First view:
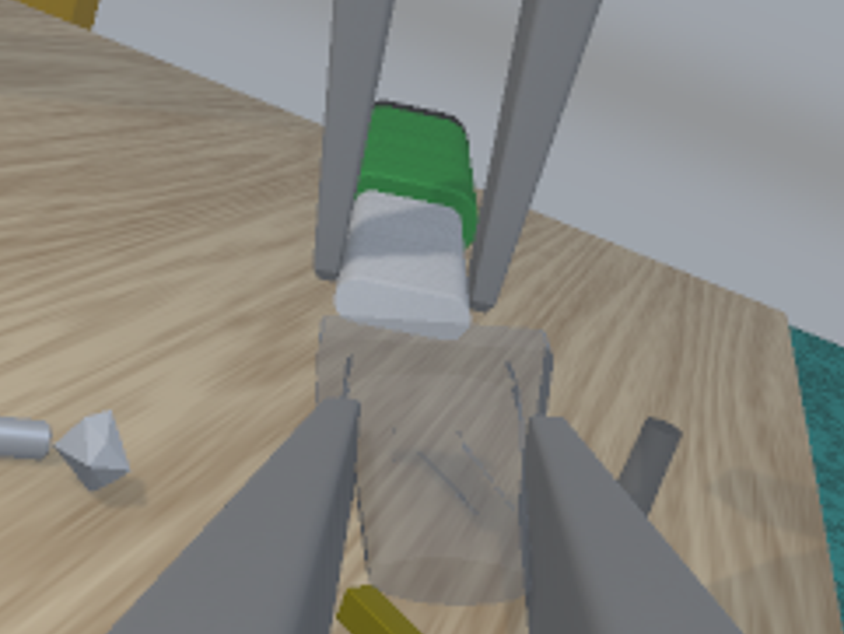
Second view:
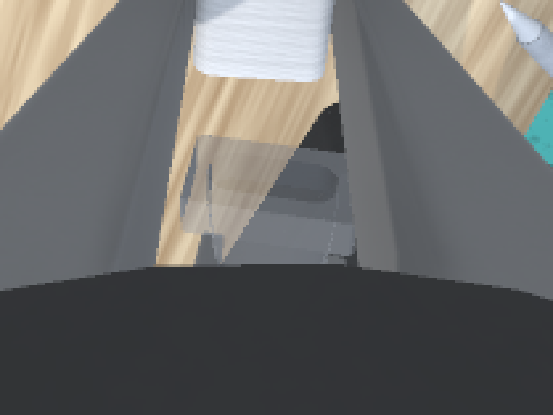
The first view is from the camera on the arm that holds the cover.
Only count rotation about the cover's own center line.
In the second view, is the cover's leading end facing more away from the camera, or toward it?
Toward
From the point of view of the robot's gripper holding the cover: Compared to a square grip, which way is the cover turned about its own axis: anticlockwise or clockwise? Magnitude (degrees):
0°
